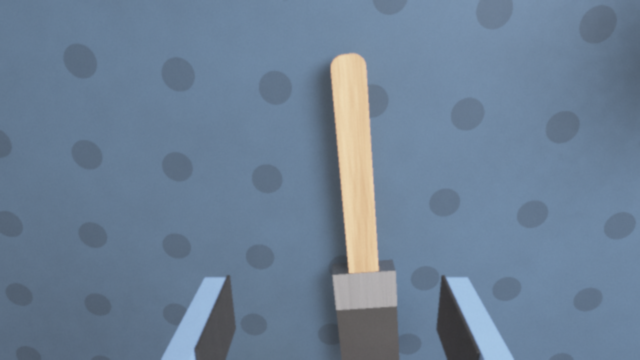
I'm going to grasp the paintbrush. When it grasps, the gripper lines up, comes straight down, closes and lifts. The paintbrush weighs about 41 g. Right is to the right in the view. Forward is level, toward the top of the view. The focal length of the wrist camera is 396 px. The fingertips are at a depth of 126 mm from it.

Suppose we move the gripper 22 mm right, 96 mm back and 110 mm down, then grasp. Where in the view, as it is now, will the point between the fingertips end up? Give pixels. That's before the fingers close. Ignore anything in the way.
[365, 320]

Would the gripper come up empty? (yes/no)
no
